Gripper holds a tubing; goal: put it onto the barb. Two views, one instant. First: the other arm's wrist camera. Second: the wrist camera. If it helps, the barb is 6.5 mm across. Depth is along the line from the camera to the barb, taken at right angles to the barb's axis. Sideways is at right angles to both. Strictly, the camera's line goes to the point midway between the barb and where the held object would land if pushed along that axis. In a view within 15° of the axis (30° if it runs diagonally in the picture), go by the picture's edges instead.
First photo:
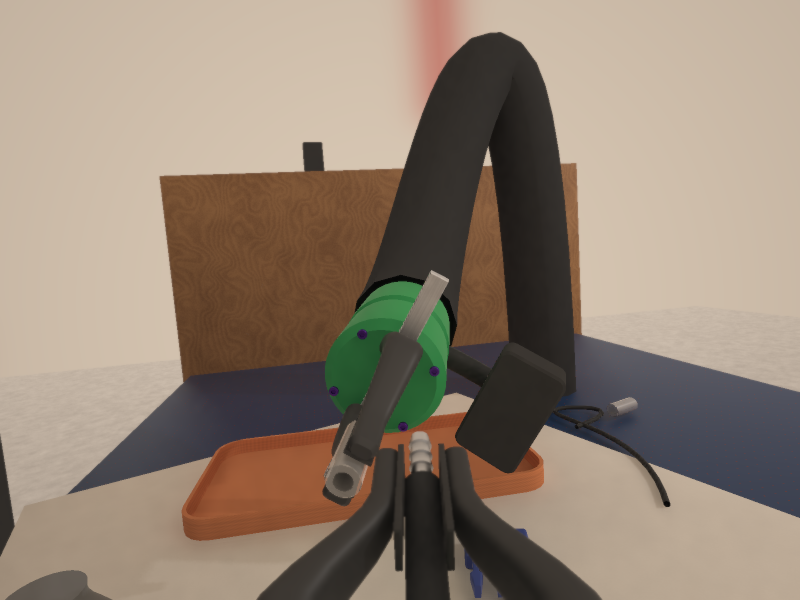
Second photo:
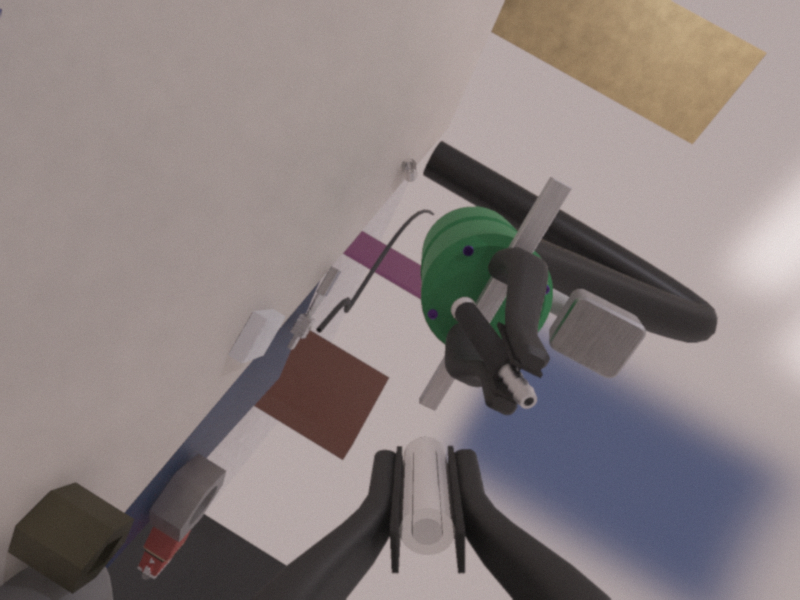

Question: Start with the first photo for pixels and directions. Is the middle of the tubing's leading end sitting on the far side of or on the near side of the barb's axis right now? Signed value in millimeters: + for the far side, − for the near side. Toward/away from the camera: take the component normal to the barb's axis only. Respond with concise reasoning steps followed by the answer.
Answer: The first photo: leading end at (343, 481), barb at (419, 437)
The second photo: leading end at (425, 455), barb at (528, 401)
Let g be the gap along the axis, d the offset away from the first photo's camera, and s the offset to the right in the first photo
s ≈ -22.7 mm
In the first photo it looks -12.6 mm out along the axis: 0.76 g - 0.65 d - 0.07 s = -12.6
In the second photo it looks -32.6 mm across the axis (right is positive): -0.57 d + 0.82 s = -32.6
Solving: g = 2.3 mm, d = 24.5 mm
=> 24.5
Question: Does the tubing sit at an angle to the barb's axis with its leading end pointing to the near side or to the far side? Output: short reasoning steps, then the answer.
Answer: Leading end at (343, 481)
10 mm back along its center line: (349, 463)
If it were straight, that would be at (346, 456)
The difference has a component of 6.1 px to the far side
At about 1.93 px/mm, that's 6.1 / 1.93 = 3.2 mm
Its tail end leans asin(3.2 / 10) = 19° that way, so its leading end points to the near side
=> near side
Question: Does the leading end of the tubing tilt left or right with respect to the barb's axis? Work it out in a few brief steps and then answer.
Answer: Leading end at (343, 481)
10 mm back along its center line: (349, 463)
If it were straight, that would be at (346, 456)
The difference has a component of 3.9 px right
At about 2.95 px/mm, that's 3.9 / 2.95 = 1.3 mm
Its tail end leans asin(1.3 / 10) = 7° that way, so its leading end points left
=> left
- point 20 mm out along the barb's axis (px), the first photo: (417, 388)
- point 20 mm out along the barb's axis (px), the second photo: (565, 453)
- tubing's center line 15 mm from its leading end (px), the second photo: (426, 489)
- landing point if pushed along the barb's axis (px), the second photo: (423, 449)
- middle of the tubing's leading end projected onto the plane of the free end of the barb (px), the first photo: (342, 487)
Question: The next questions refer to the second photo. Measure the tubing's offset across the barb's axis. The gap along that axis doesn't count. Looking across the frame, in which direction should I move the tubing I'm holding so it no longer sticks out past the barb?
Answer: To the right.
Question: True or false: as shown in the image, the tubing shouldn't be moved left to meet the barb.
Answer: True
